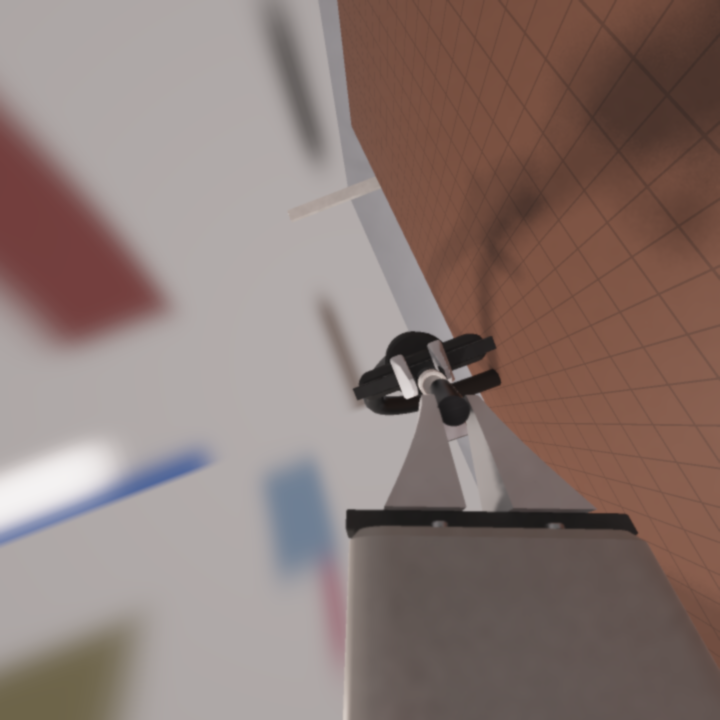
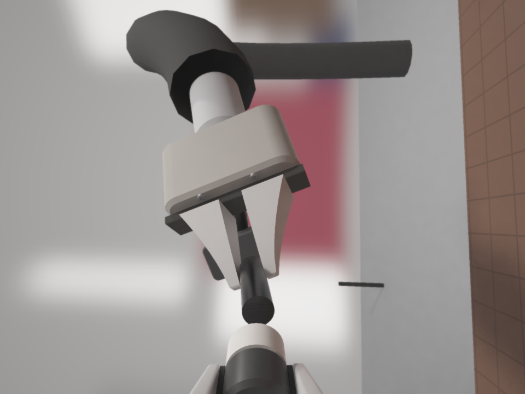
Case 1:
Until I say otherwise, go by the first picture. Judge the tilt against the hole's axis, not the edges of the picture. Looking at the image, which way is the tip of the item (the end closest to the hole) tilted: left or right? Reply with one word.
right
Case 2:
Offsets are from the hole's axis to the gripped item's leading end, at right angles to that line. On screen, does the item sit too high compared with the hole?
Yes
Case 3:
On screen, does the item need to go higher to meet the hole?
No
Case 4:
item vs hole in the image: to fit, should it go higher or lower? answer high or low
low
